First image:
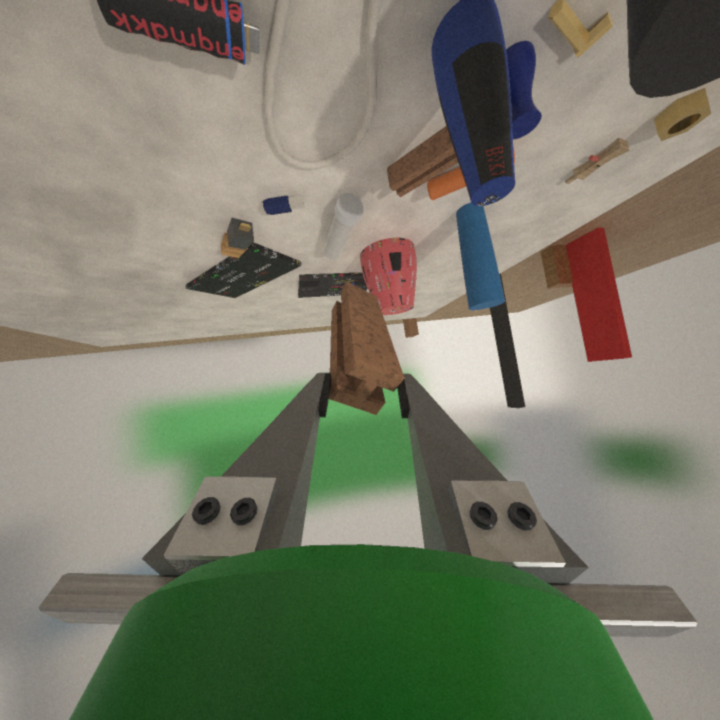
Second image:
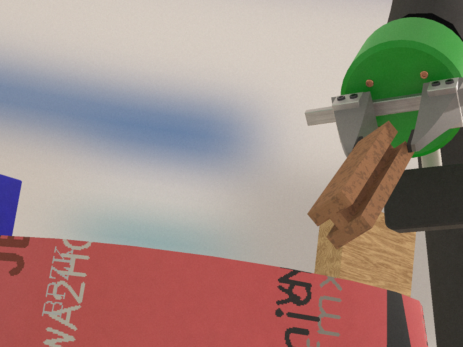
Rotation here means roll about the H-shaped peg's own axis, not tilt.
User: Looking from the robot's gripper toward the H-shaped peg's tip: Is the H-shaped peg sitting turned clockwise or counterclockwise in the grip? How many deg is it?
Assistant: clockwise, 28°
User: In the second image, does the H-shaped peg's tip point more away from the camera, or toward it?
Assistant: toward
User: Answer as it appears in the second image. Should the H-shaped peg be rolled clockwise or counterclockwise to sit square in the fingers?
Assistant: clockwise
